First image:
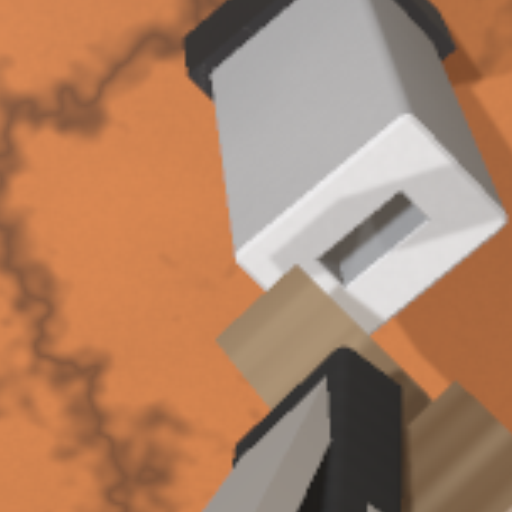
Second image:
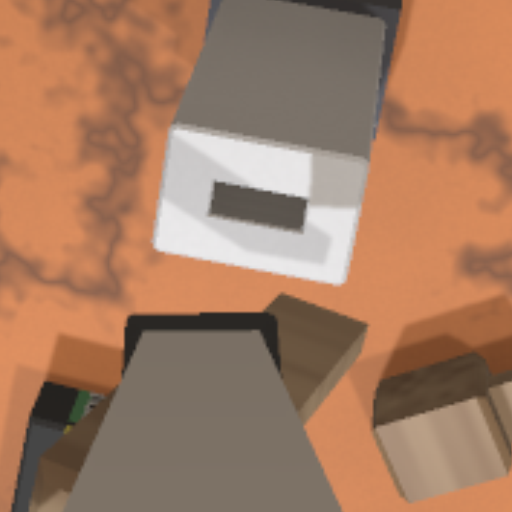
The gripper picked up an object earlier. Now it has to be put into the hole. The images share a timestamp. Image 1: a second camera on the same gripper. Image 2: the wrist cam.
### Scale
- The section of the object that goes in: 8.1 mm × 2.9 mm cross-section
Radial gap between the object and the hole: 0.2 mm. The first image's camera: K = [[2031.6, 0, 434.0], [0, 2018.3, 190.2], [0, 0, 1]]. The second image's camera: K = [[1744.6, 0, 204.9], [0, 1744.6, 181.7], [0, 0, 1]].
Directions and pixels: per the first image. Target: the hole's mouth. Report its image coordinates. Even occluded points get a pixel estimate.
(372, 240)
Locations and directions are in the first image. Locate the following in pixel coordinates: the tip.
(267, 313)
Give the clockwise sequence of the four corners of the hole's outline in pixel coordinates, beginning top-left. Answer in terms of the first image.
(317, 260), (401, 192), (427, 220), (345, 287)
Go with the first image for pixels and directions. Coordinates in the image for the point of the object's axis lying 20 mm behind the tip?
(363, 421)
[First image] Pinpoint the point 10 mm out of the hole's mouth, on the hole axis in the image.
(389, 298)
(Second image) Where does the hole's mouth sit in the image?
(258, 206)
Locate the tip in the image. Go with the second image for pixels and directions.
(320, 322)
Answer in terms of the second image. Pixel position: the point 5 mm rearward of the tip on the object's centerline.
(302, 343)
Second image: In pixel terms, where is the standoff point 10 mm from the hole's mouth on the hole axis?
(246, 255)
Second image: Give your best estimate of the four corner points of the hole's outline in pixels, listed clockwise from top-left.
(214, 181), (307, 199), (301, 231), (209, 214)
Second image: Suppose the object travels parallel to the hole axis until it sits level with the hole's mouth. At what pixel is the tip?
(328, 272)
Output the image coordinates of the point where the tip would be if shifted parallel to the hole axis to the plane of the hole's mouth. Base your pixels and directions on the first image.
(258, 255)
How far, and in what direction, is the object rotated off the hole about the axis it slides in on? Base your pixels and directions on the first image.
3.1 degrees clockwise
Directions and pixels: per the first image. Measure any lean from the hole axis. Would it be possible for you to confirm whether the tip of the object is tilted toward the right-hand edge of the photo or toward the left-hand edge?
It is tilted toward the left-hand edge.
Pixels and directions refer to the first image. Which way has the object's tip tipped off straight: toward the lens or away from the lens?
Away from the lens, by 3.1°.
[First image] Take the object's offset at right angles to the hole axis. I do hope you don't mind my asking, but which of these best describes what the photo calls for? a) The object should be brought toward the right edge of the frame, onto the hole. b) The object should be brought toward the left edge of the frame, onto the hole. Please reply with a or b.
a
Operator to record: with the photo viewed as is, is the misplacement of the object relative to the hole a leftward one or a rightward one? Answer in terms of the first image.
Leftward
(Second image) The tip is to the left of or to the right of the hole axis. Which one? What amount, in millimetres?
7.3 mm right
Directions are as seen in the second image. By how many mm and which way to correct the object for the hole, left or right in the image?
7.3 mm left
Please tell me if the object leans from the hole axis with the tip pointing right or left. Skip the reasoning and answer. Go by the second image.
right
